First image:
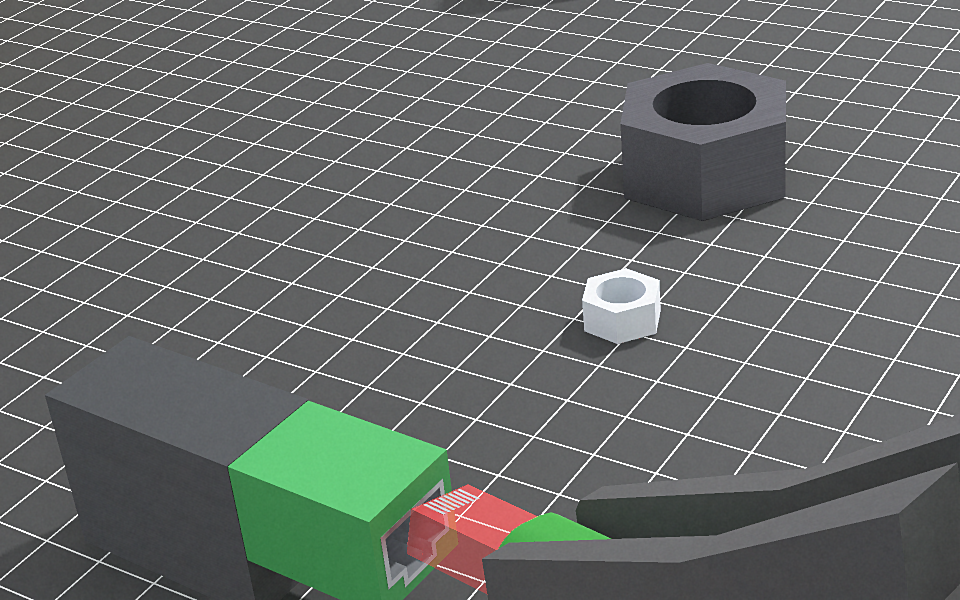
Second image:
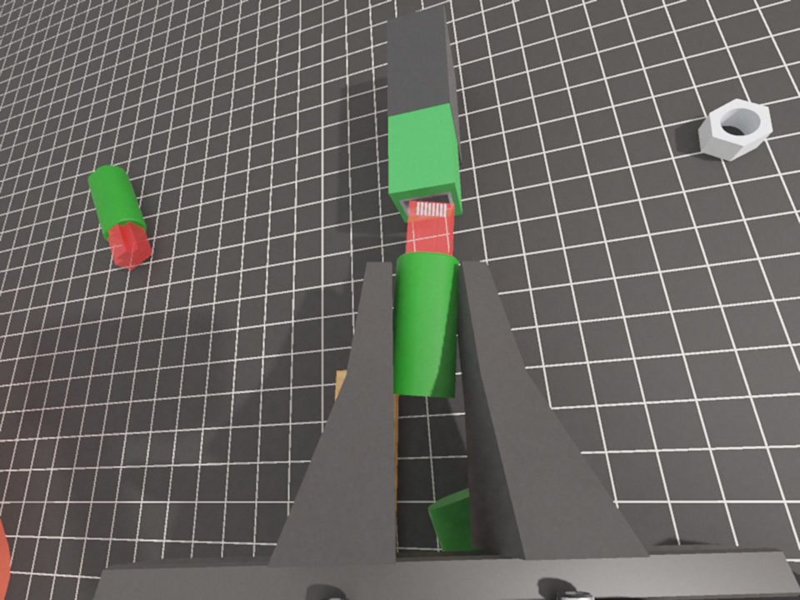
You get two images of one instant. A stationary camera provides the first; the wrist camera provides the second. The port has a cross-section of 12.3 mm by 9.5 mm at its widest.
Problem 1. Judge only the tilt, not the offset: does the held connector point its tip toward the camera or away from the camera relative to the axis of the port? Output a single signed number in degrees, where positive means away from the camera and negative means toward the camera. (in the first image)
3
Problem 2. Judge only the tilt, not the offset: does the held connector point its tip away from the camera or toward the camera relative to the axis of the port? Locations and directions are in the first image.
away
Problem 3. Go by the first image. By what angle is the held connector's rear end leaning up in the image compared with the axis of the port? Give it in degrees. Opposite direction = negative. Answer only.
-4
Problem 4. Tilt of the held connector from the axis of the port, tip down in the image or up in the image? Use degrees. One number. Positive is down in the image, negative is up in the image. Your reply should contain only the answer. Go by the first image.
-4
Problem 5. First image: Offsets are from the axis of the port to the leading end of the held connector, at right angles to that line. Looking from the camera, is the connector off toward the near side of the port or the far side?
Near side
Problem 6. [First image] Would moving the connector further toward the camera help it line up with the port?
No
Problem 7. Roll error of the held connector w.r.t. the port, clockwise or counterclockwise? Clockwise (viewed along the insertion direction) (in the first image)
clockwise
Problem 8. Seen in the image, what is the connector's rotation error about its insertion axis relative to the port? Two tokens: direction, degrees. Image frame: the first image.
clockwise 17
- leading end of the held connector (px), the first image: [436, 517]
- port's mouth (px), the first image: [415, 533]
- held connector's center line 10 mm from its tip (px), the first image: [494, 545]
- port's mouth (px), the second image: [427, 204]
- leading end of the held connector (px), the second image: [430, 207]
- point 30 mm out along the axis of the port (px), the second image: [431, 308]
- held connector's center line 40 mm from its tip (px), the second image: [423, 357]
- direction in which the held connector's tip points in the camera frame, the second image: [0.07, -0.97, 0.25]
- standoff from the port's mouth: 3 mm
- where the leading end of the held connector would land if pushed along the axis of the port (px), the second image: [430, 198]
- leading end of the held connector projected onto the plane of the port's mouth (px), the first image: [419, 511]
